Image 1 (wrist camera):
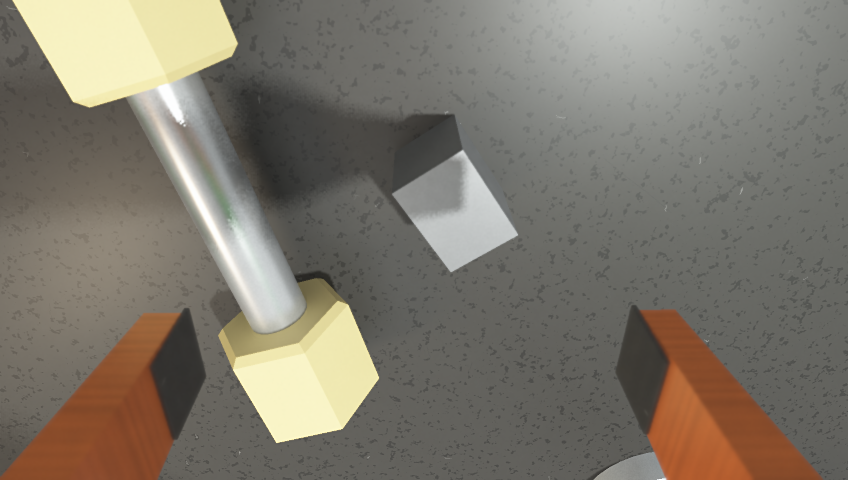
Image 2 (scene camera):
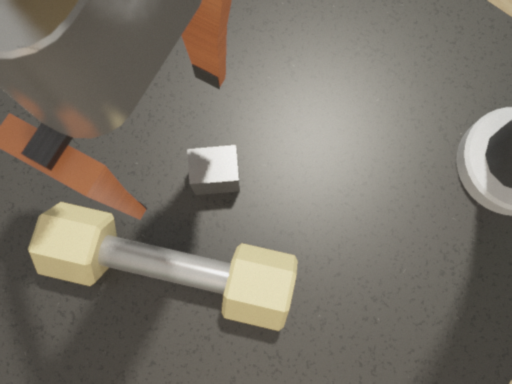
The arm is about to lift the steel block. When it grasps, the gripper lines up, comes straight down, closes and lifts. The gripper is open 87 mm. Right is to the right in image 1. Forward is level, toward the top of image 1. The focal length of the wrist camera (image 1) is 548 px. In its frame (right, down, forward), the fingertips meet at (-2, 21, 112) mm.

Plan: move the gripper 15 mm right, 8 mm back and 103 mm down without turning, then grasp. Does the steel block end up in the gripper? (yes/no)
yes

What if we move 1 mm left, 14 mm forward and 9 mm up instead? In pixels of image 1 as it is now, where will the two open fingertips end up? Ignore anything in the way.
(160, 313) and (649, 310)

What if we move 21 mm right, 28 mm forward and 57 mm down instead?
(327, 121) and (647, 121)
